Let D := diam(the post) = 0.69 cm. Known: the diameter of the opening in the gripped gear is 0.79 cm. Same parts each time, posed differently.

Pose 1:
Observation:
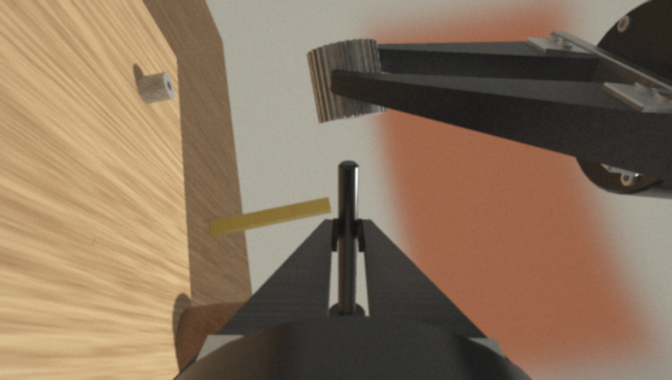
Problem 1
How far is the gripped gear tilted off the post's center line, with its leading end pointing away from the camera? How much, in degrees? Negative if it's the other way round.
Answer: -14.8

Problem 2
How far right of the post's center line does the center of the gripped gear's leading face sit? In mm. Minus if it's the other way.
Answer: 1.3
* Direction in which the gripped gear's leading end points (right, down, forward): [0.17, 0.98, 0.14]

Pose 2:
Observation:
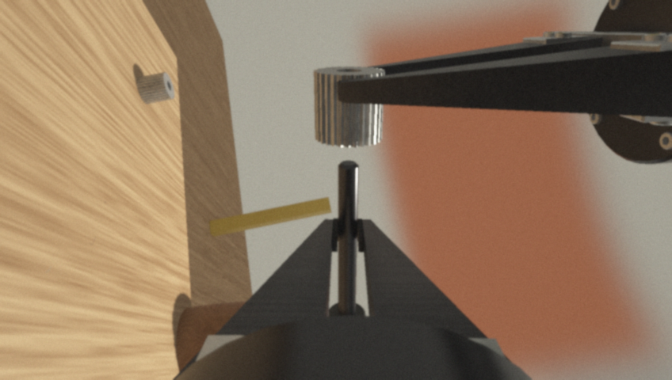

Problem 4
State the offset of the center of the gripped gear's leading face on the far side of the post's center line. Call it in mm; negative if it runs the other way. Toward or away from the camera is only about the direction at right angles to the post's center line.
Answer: 2.5

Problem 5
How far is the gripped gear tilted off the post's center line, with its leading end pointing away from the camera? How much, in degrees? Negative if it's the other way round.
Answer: 0.0

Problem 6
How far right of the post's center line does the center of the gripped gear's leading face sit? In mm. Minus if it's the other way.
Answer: -0.1
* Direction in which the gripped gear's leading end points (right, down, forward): [0.00, 0.92, 0.39]

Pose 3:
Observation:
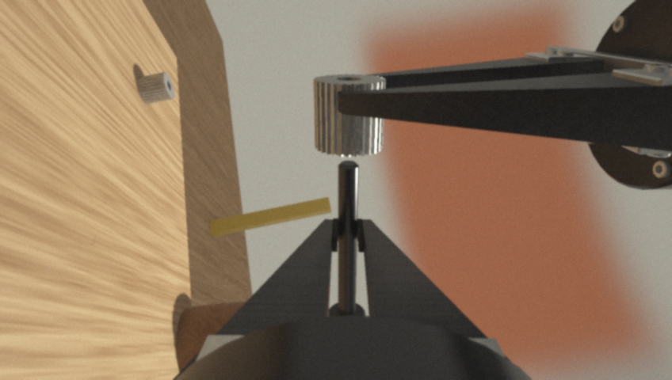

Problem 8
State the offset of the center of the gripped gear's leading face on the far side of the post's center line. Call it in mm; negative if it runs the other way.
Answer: 0.0

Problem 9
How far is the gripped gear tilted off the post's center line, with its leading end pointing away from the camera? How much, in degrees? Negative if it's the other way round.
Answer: 0.0

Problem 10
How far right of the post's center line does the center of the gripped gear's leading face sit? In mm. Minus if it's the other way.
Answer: 0.0
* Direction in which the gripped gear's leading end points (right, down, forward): [0.00, 0.92, 0.39]

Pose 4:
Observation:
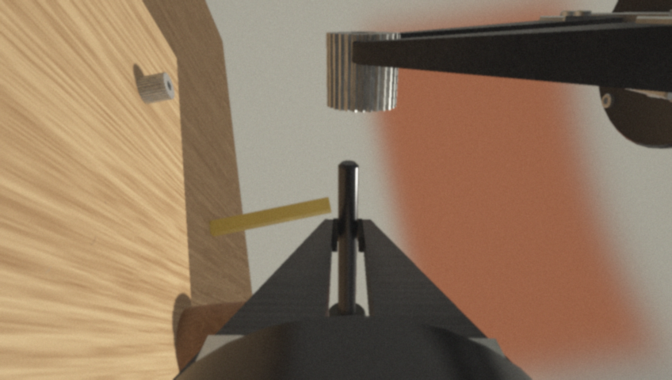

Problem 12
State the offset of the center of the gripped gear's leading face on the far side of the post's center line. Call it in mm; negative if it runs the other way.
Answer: 2.2

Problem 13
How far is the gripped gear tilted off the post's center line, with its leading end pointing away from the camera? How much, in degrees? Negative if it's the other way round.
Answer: 0.0

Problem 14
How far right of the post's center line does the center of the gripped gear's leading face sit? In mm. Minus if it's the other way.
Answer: 3.8
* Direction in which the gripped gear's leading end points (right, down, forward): [0.00, 0.92, 0.39]

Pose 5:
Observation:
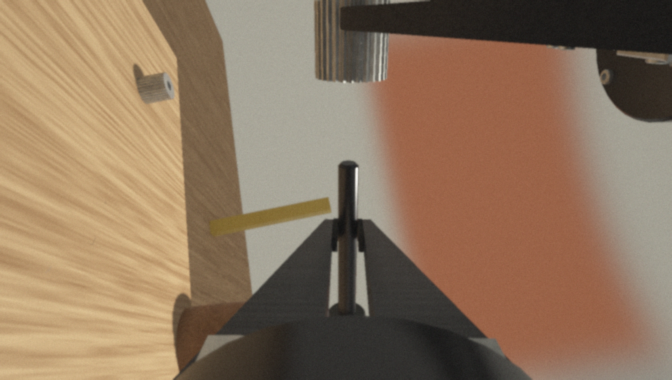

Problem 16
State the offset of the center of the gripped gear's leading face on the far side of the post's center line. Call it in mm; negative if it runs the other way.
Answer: 1.2

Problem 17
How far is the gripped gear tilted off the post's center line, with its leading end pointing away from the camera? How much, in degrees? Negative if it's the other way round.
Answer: 0.1

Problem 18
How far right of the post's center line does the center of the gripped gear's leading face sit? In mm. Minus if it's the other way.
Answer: 0.5
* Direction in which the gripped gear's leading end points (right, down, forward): [0.00, 0.92, 0.40]

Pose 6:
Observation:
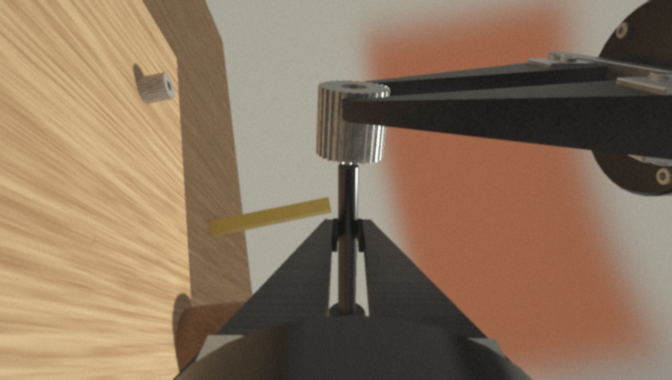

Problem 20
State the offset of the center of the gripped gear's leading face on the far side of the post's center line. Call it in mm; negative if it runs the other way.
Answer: -0.4

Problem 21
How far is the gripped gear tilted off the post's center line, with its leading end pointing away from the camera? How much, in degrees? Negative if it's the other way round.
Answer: 0.8

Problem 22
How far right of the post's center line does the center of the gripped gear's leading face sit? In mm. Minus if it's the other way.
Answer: 0.3
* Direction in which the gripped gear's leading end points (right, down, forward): [-0.05, 0.91, 0.41]

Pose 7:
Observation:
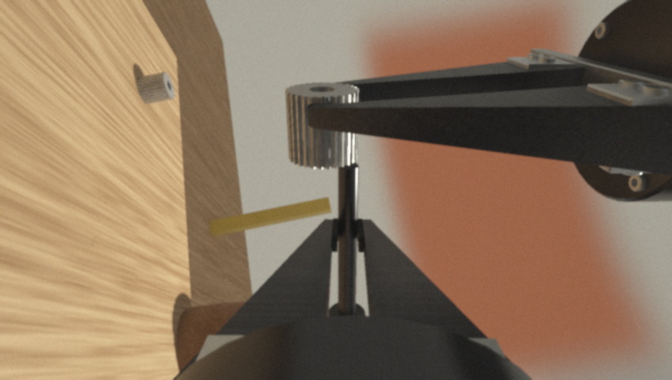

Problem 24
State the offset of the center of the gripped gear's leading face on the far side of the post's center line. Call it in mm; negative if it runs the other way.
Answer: -3.0

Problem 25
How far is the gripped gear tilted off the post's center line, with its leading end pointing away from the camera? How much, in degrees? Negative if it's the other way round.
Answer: 2.2

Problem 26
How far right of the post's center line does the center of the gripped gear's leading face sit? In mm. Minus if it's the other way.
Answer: -8.2
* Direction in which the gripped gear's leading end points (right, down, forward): [0.00, 0.90, 0.43]
